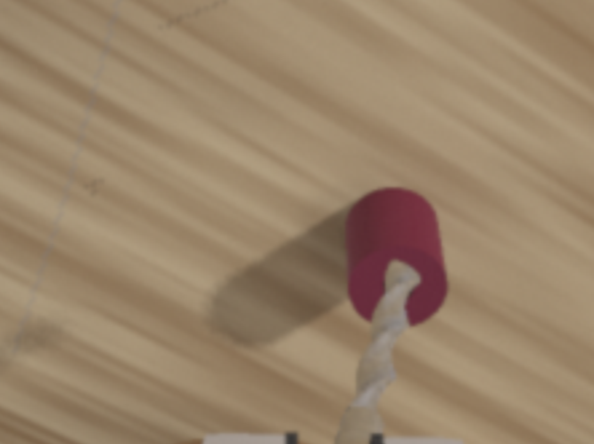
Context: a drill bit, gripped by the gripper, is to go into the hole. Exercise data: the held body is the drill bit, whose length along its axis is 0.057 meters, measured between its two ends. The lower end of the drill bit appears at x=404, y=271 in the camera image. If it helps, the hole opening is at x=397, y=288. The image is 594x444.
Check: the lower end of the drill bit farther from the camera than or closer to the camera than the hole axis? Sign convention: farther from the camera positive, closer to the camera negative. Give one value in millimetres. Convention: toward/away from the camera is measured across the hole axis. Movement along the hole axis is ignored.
-18

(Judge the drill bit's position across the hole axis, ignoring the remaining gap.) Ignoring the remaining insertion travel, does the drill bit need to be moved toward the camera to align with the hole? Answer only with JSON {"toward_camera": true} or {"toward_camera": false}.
{"toward_camera": false}

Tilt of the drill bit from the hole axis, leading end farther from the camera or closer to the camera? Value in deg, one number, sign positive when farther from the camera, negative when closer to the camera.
7

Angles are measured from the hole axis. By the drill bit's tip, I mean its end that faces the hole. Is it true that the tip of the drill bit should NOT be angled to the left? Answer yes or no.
no

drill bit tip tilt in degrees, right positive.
11

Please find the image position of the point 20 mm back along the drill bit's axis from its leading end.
x=380, y=360

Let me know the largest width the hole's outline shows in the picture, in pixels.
32

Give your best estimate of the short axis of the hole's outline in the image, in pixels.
26

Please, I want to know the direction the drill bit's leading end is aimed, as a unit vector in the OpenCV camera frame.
[0.15, -0.45, 0.88]

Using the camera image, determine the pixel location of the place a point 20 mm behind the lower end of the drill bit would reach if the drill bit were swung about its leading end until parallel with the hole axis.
x=416, y=376
